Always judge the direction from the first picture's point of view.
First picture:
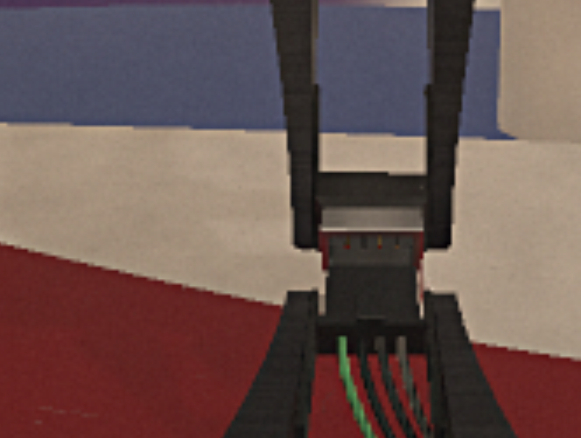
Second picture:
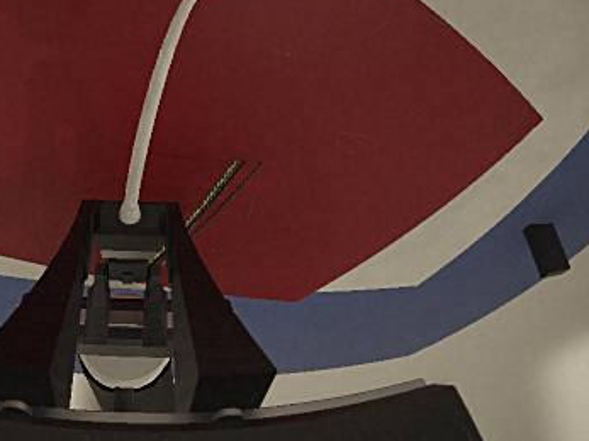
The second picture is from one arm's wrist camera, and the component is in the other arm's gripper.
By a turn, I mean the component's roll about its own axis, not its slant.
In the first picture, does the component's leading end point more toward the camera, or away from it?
Away
